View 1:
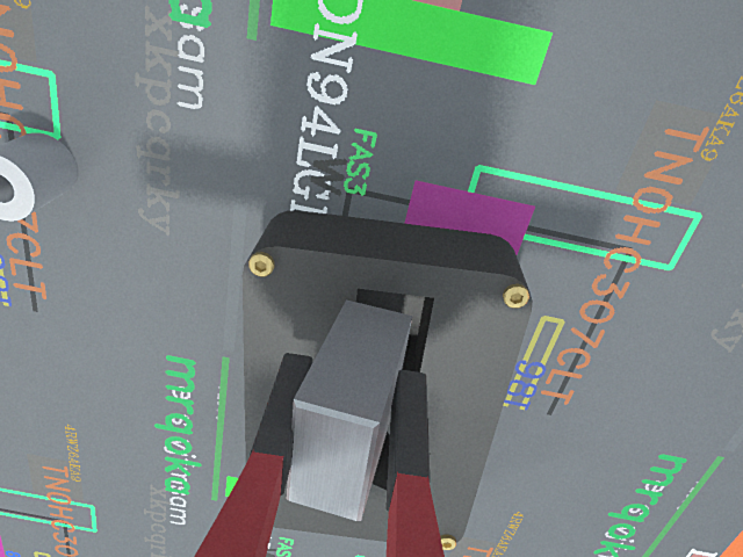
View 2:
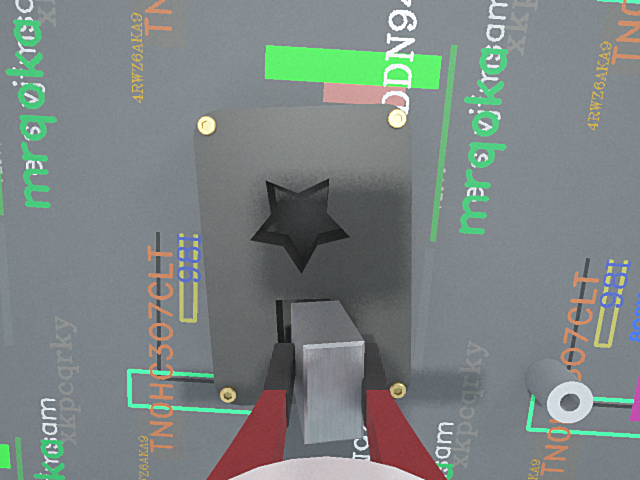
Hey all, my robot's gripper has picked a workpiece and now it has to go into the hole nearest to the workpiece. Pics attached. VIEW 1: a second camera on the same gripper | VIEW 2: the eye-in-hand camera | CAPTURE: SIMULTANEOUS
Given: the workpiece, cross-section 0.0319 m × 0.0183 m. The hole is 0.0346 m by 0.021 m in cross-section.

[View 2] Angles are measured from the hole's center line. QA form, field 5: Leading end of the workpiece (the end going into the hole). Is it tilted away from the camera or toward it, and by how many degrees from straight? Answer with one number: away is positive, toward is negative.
2°

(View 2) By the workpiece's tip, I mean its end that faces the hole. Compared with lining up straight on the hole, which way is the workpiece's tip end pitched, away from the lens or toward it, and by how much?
Away from the lens, 2°

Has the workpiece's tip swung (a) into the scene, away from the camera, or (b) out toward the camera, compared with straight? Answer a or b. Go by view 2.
a

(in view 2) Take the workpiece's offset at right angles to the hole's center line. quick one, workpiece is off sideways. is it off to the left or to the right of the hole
to the right

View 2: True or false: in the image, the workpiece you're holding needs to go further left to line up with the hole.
True

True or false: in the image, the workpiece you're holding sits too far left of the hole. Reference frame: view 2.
False

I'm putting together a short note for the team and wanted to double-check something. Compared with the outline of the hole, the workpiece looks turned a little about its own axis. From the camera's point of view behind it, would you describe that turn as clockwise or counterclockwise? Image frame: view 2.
Clockwise

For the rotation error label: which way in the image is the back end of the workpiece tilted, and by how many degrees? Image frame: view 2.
Right, 9°

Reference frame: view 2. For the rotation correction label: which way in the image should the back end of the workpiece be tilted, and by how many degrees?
Left, 9°

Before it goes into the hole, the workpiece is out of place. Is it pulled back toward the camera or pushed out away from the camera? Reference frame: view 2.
Pulled back

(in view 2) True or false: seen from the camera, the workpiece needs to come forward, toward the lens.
False
